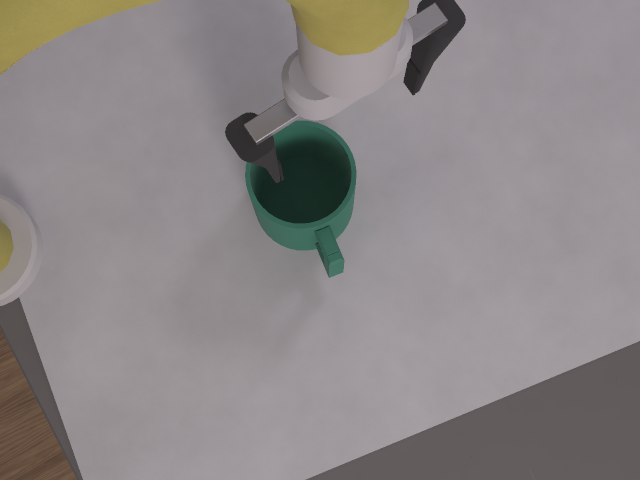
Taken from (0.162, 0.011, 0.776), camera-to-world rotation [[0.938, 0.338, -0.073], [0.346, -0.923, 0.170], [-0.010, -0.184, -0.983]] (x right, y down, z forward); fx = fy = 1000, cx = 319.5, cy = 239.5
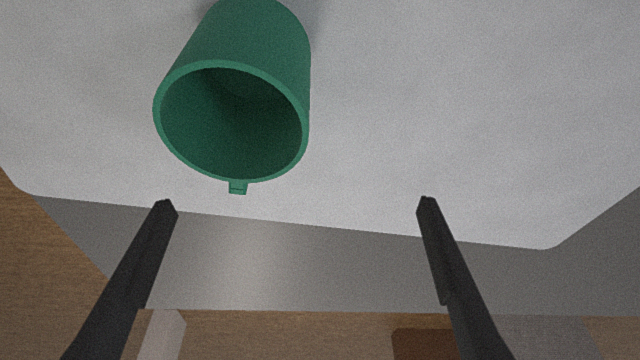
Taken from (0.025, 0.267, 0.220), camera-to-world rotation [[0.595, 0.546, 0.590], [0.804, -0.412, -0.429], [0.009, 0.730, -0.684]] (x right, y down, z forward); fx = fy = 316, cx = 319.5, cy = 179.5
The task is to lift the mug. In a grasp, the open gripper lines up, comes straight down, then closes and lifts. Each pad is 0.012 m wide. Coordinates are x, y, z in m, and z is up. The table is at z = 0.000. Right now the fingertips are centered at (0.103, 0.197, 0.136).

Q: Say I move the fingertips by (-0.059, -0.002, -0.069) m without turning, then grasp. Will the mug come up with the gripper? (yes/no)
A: no

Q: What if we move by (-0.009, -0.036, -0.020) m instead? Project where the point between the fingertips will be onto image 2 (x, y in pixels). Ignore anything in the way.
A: (230, 192)
